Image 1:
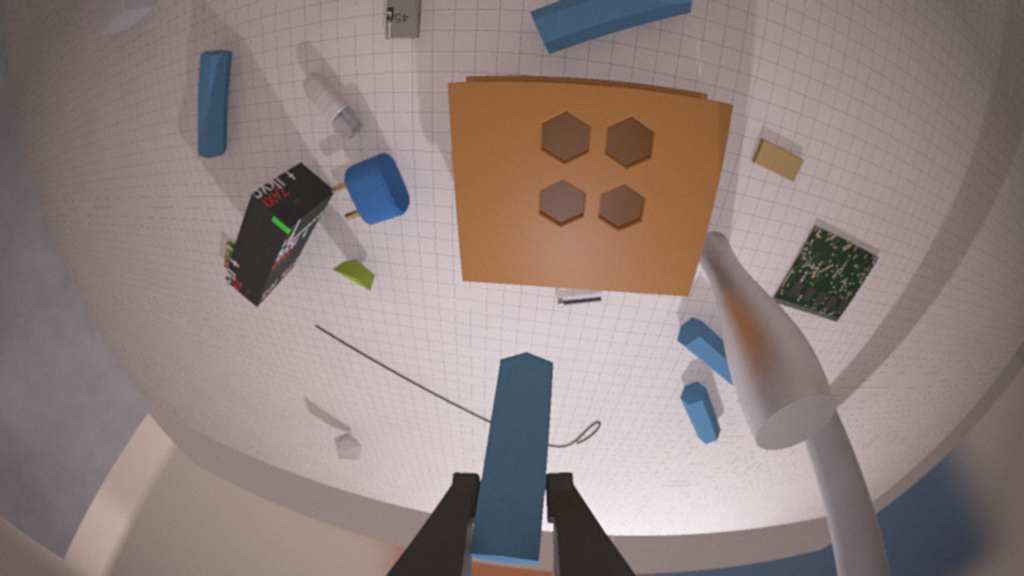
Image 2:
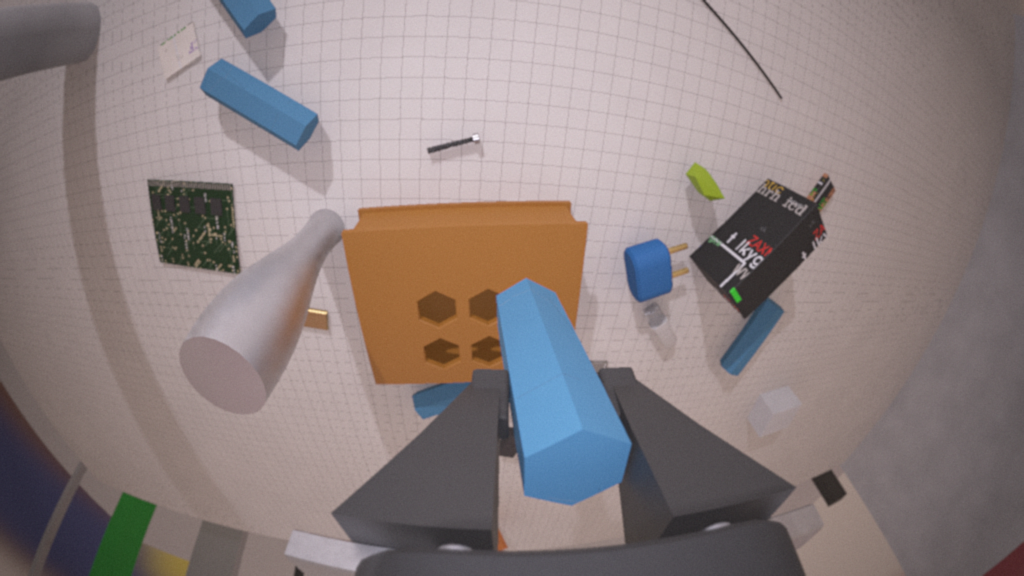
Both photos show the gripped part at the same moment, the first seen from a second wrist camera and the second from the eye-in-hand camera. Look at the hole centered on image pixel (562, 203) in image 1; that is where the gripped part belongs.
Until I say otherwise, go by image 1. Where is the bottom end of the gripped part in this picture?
(527,369)
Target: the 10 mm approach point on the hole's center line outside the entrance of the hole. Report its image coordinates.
(561,212)
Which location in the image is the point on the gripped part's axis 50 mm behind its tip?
(513,495)
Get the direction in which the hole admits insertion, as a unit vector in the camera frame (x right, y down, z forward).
[0.12, -0.58, 0.80]
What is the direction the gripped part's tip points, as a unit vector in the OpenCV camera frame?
[0.11, -0.69, 0.71]
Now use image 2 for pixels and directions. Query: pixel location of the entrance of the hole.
(488,308)
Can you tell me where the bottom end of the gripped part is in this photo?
(526,309)
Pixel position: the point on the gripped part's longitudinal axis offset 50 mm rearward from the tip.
(555,401)
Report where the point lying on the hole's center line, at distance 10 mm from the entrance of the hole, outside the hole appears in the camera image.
(489,318)
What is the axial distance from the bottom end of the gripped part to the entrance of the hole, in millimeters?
63.9 mm
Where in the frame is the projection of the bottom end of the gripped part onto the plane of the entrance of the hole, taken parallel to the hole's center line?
(507,236)
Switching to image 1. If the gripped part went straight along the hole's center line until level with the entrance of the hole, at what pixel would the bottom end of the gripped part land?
(538,276)
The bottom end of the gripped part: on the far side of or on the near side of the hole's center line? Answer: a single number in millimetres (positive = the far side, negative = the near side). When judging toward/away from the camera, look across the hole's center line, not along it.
41.7
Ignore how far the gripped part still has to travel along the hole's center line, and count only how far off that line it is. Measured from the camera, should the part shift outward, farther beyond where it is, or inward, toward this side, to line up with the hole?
Inward
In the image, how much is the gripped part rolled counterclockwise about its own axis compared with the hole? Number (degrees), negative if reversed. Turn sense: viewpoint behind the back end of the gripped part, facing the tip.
1
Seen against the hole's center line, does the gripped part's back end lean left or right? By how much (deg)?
Right, 1°
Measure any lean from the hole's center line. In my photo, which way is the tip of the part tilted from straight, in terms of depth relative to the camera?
Toward the camera
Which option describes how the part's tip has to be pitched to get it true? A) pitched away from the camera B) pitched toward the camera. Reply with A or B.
A
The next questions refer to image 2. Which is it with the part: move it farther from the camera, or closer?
Move it farther from the camera, 39.6 mm.
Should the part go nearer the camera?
No
